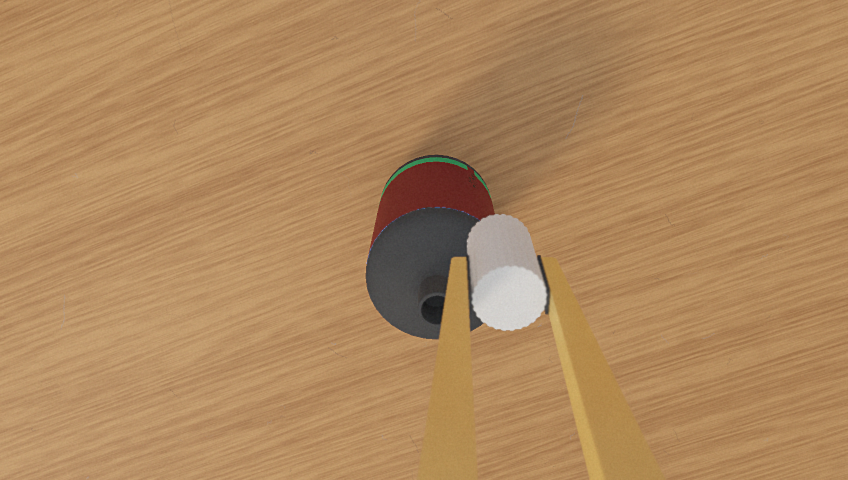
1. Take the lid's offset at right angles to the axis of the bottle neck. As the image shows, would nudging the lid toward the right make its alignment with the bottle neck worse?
Yes
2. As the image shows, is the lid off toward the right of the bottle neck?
Yes
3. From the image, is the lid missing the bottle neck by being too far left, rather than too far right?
No
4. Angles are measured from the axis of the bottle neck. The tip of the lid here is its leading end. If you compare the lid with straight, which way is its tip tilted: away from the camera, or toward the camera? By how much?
Toward the camera, 2 degrees
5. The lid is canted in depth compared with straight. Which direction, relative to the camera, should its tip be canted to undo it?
Away from the camera
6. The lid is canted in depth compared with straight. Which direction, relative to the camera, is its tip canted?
Toward the camera
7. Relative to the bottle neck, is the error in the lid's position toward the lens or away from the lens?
Toward the lens
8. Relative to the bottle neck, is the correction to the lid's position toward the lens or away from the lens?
Away from the lens
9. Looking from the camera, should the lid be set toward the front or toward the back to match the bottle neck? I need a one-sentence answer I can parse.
It should be set toward the back.
